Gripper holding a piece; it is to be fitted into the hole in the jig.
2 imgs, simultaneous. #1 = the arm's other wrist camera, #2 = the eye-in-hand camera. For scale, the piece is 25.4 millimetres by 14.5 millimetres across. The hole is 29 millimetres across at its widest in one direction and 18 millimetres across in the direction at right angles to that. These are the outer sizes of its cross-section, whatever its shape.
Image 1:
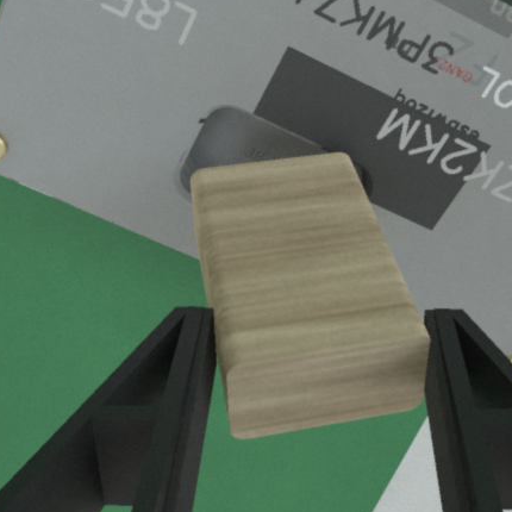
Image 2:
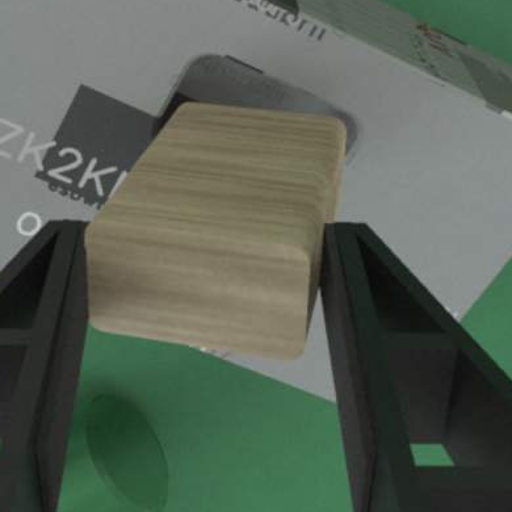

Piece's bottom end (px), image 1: (272,197)
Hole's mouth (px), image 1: (273,183)
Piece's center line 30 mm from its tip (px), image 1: (313,333)
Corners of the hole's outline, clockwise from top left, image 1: (214,101), (376,177), (325,256), (171,189)
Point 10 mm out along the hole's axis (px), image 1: (268,215)
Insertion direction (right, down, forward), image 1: [0.03, -0.51, 0.86]
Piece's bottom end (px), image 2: (258,154)
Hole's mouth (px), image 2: (257,134)
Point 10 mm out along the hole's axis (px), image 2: (262,168)
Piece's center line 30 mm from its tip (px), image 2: (212,250)
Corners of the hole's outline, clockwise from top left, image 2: (200,48), (368,126), (310,213), (147,143)
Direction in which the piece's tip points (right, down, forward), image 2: [0.24, -0.33, 0.91]
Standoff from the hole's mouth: 5 mm
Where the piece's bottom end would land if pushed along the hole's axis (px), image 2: (256,137)
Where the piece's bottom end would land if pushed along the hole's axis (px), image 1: (274,180)

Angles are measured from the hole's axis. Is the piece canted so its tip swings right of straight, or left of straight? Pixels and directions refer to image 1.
Left

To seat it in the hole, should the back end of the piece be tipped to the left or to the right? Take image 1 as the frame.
left

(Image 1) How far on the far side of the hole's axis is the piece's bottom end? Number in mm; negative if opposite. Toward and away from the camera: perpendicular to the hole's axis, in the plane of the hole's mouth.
0

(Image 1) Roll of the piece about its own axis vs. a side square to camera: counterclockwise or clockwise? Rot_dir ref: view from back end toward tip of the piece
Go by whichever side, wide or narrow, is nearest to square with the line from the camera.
Clockwise

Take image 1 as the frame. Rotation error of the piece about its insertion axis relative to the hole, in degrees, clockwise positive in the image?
-27

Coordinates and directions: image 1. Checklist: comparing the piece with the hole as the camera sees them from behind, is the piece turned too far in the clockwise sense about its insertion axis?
No

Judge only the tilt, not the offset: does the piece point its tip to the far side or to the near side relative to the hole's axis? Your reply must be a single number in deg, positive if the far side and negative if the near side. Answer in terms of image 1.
-5

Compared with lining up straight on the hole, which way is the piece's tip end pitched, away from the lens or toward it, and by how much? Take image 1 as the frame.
Toward the lens, 5°

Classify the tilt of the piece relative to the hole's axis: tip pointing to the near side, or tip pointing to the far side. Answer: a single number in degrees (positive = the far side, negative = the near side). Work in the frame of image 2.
9

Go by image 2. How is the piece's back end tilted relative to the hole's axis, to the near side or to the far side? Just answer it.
Near side
